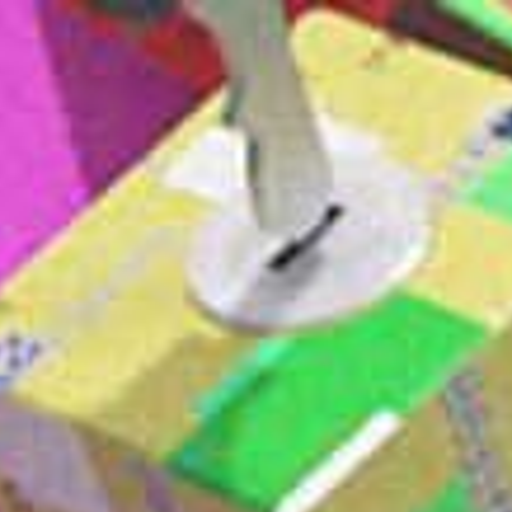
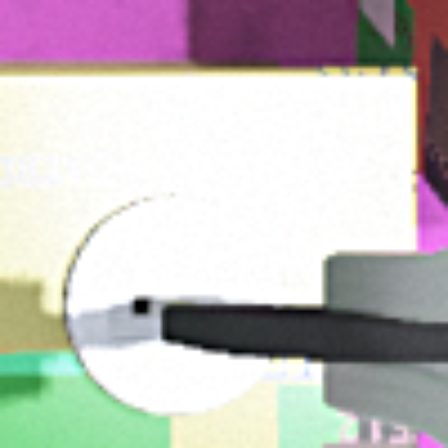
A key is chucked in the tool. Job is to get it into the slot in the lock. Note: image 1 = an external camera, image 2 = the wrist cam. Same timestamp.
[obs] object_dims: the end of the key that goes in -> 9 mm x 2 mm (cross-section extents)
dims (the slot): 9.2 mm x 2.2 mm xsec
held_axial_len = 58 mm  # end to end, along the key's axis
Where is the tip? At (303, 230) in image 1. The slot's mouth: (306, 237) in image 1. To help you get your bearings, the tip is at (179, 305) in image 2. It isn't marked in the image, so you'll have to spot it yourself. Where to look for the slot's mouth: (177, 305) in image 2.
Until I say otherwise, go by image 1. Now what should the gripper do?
It's lined up and straight, so push it straight in.
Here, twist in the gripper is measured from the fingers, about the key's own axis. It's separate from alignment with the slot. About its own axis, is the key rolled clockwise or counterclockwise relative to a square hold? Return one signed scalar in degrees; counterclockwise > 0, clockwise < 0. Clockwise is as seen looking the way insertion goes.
0
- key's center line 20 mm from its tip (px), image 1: (245, 59)
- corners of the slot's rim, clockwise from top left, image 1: (263, 265), (332, 202), (350, 209), (280, 272)
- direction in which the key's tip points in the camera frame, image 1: [0.36, 0.63, 0.69]
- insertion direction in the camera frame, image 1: [0.36, 0.63, 0.69]
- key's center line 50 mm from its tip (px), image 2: (392, 334)
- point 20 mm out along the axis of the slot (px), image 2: (246, 314)
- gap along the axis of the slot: 1 mm
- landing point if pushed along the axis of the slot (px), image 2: (176, 305)
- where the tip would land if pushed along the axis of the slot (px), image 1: (305, 237)
